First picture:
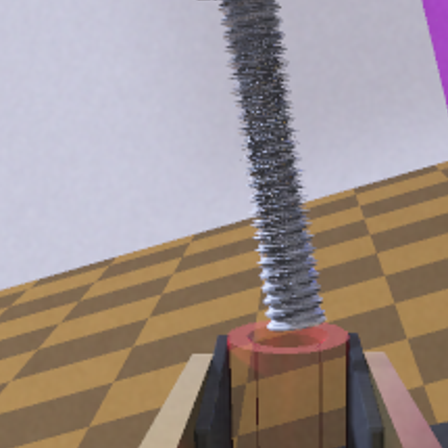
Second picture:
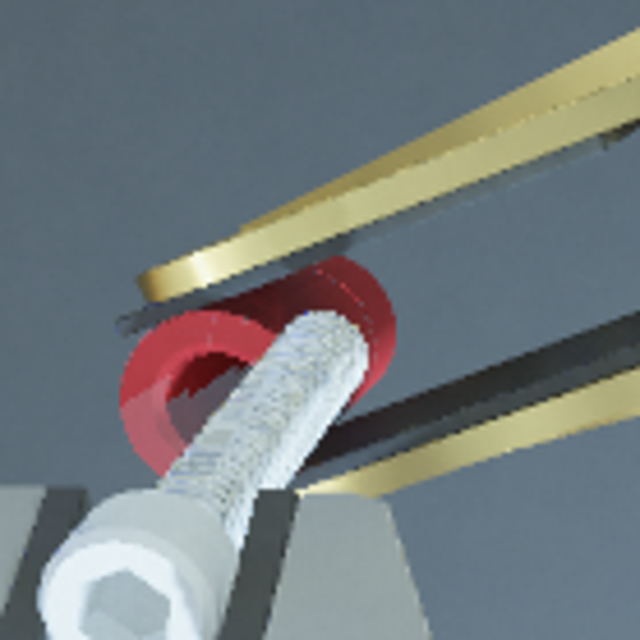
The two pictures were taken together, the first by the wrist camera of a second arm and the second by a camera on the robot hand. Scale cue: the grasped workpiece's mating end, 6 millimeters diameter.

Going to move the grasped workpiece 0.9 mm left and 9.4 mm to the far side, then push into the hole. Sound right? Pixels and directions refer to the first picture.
No. Swing the grasped workpiece's tail end 8° right and 7° to the near side, pivoting on its tip. Then make that move, and slide it straight in.

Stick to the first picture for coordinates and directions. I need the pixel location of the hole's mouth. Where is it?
[288, 335]

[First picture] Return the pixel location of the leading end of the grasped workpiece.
[297, 325]

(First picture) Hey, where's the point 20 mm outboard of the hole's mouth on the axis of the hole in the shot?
[285, 144]

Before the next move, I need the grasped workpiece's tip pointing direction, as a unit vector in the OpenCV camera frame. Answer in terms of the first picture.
[0.15, 0.96, 0.23]

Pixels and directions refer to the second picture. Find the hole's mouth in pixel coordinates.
[214, 404]

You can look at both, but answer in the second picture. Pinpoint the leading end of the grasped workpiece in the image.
[325, 351]

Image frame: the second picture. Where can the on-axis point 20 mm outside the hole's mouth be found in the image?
[140, 458]

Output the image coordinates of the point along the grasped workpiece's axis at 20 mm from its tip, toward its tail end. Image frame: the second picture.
[245, 456]

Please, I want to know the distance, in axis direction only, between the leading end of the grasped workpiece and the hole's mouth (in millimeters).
3.7 mm

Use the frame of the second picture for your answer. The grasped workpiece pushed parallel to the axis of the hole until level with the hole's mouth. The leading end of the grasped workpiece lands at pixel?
[335, 343]

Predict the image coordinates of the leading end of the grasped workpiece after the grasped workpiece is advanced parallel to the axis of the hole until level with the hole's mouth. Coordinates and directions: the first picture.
[297, 362]
